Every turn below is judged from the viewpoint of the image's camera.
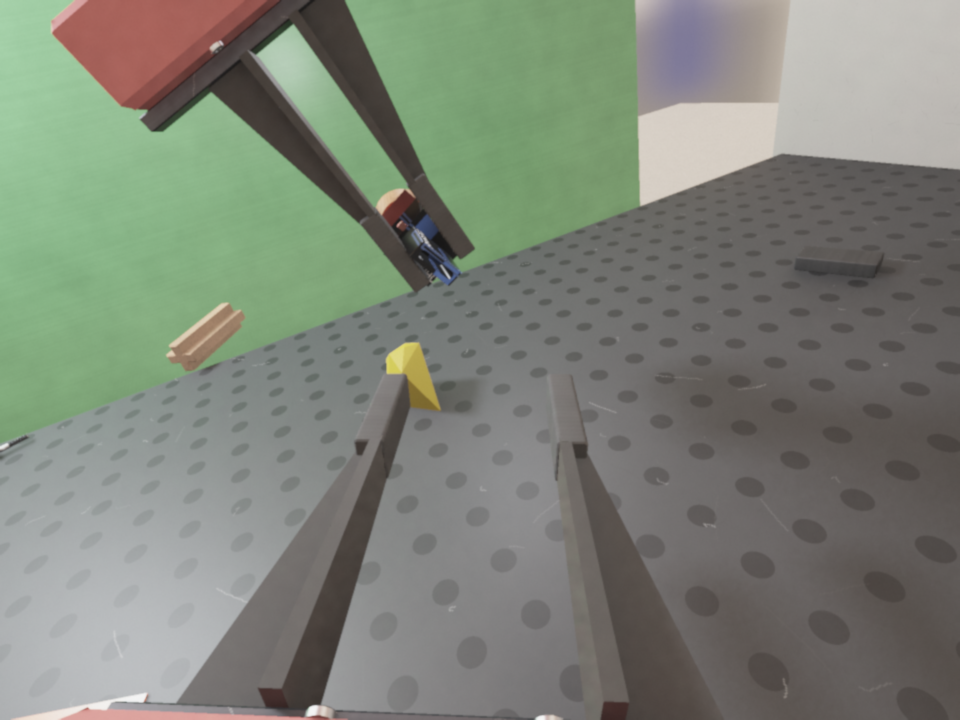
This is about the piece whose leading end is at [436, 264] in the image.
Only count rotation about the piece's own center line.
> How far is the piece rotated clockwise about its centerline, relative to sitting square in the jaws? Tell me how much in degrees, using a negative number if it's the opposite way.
-12
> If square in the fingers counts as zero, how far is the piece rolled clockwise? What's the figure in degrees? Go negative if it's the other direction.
-12
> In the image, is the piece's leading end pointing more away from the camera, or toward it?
toward
